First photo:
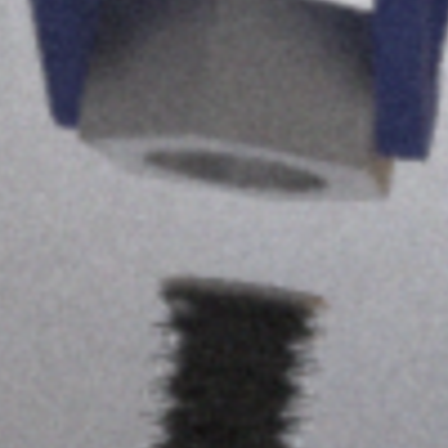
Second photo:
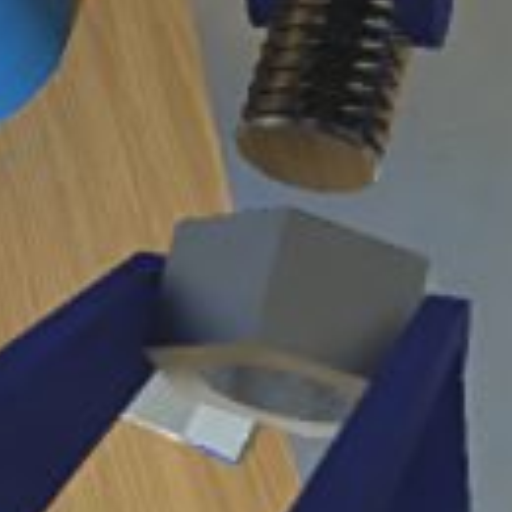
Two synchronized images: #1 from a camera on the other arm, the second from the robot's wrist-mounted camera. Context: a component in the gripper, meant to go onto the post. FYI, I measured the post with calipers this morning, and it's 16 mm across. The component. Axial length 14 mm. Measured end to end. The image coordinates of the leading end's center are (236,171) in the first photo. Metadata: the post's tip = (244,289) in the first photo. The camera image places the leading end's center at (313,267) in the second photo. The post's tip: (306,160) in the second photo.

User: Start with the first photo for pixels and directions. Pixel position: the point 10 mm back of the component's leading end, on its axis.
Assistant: (255,63)
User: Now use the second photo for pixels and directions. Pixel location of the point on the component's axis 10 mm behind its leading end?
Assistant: (291,360)
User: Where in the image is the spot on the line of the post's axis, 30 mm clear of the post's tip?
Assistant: (236,438)
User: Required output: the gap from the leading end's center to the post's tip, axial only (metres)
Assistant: 0.011 m
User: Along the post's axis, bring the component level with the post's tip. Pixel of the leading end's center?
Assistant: (336,175)
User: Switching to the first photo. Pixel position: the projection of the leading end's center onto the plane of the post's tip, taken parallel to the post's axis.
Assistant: (219,289)
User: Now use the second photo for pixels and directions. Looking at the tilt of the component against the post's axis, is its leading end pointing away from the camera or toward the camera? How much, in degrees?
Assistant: toward, 1 deg
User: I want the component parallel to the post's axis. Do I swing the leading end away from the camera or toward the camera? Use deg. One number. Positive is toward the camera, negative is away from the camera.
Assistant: -1
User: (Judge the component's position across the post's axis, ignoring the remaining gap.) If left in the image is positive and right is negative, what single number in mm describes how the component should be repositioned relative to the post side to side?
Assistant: +3 mm
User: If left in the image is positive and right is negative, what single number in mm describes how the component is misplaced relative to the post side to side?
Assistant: -3 mm
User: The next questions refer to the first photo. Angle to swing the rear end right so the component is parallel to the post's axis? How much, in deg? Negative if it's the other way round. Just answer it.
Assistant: -1
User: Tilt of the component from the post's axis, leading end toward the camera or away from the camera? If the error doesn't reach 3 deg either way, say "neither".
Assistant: neither
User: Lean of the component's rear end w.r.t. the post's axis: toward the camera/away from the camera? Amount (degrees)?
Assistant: away, 1 deg
